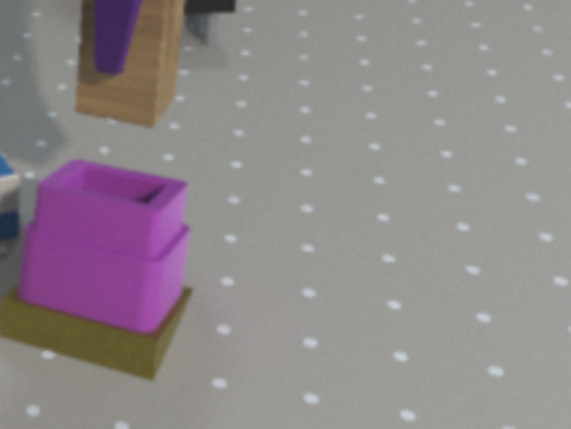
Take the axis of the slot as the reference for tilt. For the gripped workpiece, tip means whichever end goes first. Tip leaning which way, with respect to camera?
Away from the camera.

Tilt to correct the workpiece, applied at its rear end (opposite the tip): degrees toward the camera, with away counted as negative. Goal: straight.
-12°

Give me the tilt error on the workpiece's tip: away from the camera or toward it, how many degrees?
Away from the camera, 12°
